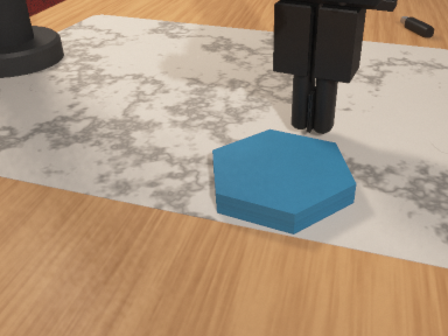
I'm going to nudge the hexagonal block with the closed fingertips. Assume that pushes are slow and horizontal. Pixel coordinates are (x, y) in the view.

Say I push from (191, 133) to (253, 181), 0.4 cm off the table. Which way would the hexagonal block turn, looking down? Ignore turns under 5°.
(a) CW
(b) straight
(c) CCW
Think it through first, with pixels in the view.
In the view, it goes mostly right.
The center of mass is at (280, 175).
The push's line passes below the center of mass.
Pushing right, below the center of mass, turns it counterclockwise.
Answer: c
